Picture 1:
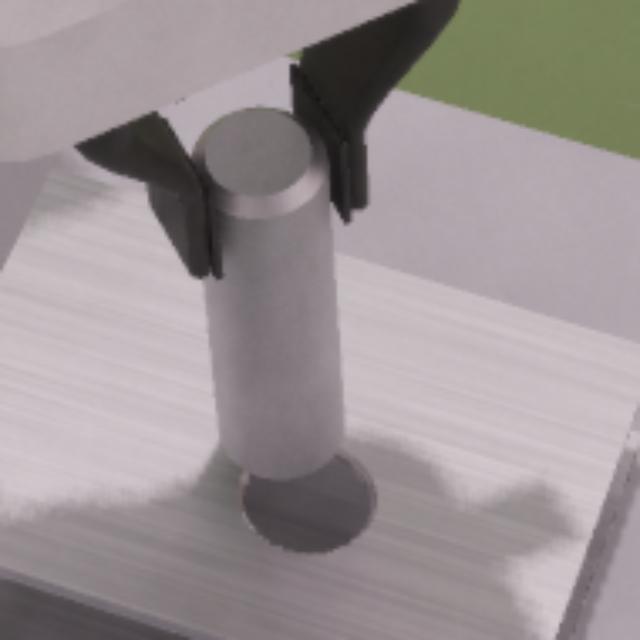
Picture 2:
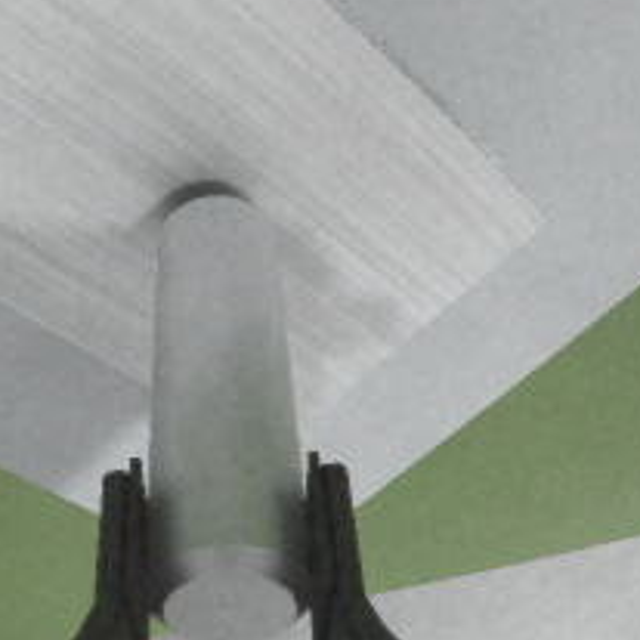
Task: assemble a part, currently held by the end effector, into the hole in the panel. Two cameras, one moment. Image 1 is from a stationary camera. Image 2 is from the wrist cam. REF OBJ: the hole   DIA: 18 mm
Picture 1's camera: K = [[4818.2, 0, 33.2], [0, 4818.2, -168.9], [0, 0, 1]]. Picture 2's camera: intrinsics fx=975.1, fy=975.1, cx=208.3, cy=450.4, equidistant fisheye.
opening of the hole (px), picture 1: (307, 496)
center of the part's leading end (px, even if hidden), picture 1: (282, 432)
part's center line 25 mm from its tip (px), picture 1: (273, 333)
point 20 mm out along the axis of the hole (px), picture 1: (316, 410)
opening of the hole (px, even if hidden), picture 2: (215, 263)
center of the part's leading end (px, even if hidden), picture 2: (216, 238)
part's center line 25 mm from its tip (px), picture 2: (220, 345)
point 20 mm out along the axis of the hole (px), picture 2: (234, 341)
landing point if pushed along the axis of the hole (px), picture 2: (212, 221)
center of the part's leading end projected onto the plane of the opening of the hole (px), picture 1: (280, 453)
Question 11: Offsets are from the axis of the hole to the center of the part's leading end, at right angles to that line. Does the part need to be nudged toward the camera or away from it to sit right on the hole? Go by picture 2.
Away from it
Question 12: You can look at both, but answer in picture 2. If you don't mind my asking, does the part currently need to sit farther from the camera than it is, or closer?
farther
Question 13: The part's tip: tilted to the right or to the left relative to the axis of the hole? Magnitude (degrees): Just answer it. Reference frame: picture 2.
6.9° right
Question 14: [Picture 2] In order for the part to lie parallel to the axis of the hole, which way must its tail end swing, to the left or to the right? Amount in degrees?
6.9° right
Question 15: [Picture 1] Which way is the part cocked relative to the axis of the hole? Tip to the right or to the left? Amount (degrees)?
5.4° right
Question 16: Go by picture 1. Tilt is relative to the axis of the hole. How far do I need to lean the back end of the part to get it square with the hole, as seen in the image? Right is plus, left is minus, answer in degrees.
5.4°
